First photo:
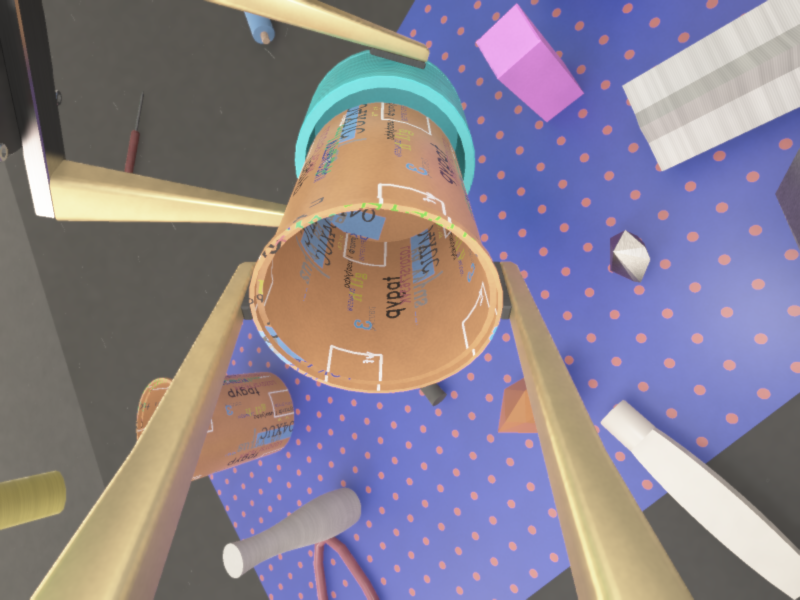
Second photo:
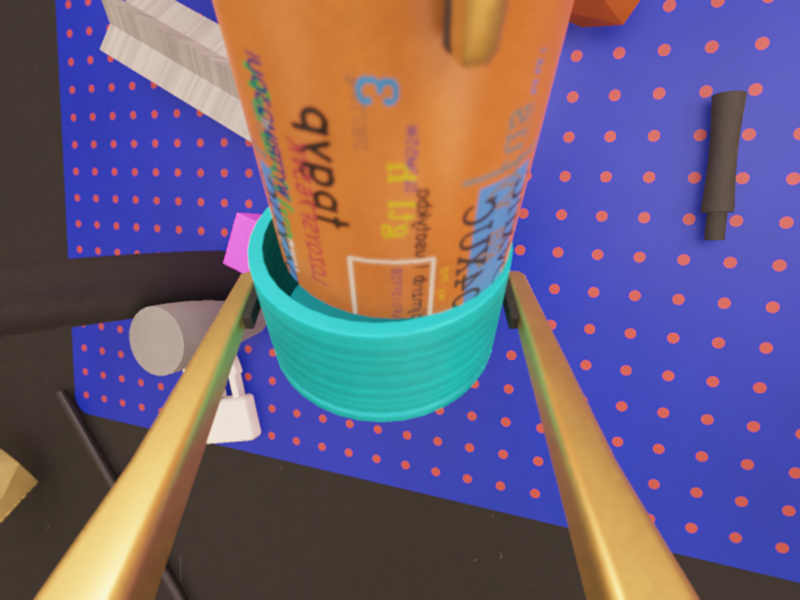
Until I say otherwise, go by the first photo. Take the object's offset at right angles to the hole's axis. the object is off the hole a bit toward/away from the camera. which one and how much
away, 3.2 mm

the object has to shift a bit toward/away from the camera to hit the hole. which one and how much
toward, 3.2 mm

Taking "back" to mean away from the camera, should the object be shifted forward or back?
forward

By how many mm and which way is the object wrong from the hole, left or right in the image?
0.8 mm left

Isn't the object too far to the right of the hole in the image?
No

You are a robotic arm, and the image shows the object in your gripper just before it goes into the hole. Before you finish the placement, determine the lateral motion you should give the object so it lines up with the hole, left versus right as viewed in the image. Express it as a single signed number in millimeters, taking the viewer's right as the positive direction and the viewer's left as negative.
+0.8 mm
